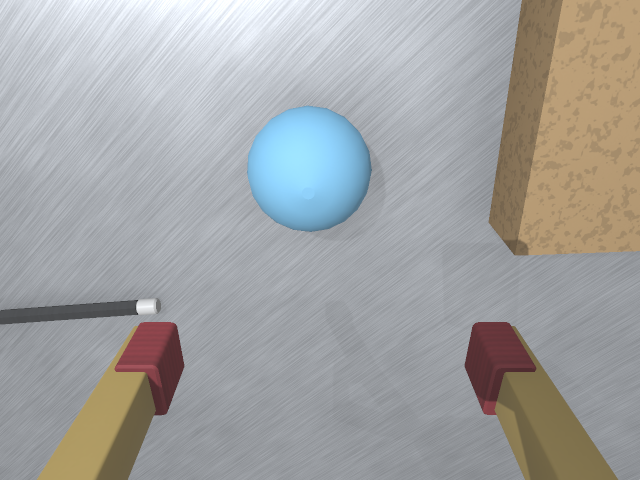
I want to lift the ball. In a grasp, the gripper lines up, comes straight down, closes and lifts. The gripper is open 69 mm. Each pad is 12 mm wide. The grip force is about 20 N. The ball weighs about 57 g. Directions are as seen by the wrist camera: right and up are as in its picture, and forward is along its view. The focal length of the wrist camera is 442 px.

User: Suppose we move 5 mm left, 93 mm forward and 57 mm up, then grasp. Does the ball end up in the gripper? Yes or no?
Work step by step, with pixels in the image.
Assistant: Open fingertips: (235, 169) and (388, 169)
Their height above the table: 32 mm
Way in: clear.
The fingers overlap it by 25 mm from their tips.
Width at the pads: 55 mm
Once gripped, the pads press on it about 10° from head-on.
Weight: about 57 g
Center of mass: (309, 170), 2 mm horizontally from the middle of where it's gripped
The pads can hold that.
Answer: Yes

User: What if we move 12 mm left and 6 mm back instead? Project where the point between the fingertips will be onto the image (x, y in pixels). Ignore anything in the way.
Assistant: (271, 351)

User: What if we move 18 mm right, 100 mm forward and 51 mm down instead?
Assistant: (360, 403)
